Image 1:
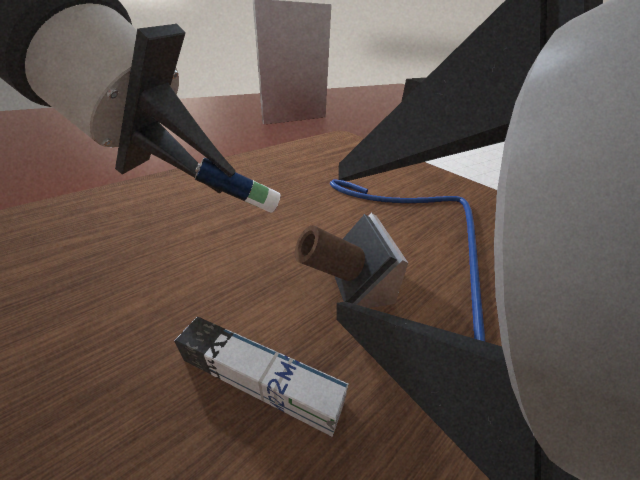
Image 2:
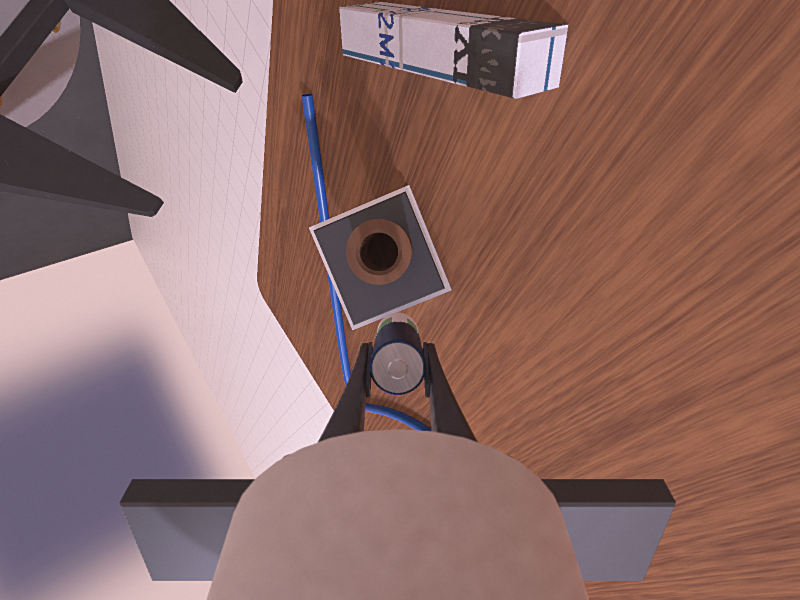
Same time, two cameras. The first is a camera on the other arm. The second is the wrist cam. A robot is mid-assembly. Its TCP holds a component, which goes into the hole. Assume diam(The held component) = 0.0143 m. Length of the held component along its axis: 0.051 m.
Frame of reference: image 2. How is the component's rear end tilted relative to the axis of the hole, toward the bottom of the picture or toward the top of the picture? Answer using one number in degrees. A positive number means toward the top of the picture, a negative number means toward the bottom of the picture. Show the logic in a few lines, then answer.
Tip at [397, 332]
50 mm back along its center line: [397, 368]
If it were straight, that would be at [389, 367]
The difference has a component of 0.2 px toward the bottom of the picture
At about 3.88 px/mm, that's 0.2 / 3.88 = 0.1 mm
Its rear end leans asin(0.1 / 50) = 0° that way
Final answer: 0
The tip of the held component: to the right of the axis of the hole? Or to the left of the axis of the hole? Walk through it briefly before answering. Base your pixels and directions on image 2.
Tip at [397, 332], hole at [378, 252]
Gap along the axis ≈ 20.8 mm
Pushed straight in, it lands at [399, 323]
Its miss has a component of 21.3 px to the right
Scale that way ≈ 2.58 px/mm
Offset = 21.3 / 2.58 = 8.3 mm
Final answer: right
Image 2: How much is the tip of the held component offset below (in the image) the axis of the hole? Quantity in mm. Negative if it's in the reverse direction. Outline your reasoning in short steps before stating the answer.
Tip at [397, 332], hole at [378, 252]
Gap along the axis ≈ 20.8 mm
Pushed straight in, it lands at [399, 323]
Its miss has a component of 71.0 px toward the bottom of the picture
Scale that way ≈ 2.58 px/mm
Offset = 71.0 / 2.58 = 27.5 mm
Final answer: 27.5
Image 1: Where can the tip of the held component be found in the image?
[275, 202]
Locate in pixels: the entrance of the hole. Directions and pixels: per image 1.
[306, 243]
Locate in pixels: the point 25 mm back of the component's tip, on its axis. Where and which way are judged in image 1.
[239, 186]
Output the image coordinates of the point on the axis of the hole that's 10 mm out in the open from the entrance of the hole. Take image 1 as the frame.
[292, 238]
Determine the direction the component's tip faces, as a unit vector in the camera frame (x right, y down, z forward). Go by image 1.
[0.81, 0.34, 0.49]
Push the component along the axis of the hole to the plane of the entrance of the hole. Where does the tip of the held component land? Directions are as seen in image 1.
[300, 215]
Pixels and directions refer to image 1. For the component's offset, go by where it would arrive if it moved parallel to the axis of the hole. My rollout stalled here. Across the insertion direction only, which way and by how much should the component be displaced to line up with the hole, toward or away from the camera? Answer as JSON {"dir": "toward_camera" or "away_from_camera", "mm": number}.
{"dir": "toward_camera", "mm": 24.1}
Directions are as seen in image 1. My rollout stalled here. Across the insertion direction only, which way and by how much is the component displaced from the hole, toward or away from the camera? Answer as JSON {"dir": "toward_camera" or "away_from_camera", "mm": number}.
{"dir": "away_from_camera", "mm": 24.1}
